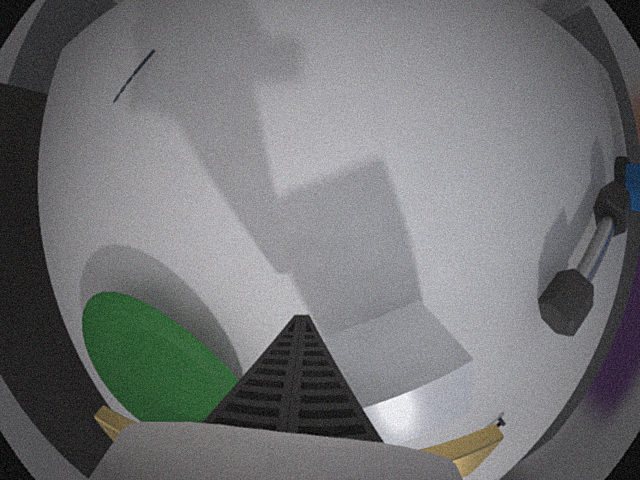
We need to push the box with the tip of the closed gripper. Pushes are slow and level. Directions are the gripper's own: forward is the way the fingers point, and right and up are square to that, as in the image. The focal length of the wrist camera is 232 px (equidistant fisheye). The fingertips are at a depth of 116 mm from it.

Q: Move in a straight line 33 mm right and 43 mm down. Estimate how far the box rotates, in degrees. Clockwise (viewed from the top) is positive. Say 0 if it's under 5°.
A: -41

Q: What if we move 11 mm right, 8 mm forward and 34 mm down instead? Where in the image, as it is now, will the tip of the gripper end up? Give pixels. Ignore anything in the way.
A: (321, 362)

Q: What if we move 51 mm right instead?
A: (396, 320)

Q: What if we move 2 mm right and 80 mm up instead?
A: (303, 163)

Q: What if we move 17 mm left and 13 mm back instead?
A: (266, 335)

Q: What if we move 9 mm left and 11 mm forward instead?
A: (286, 313)
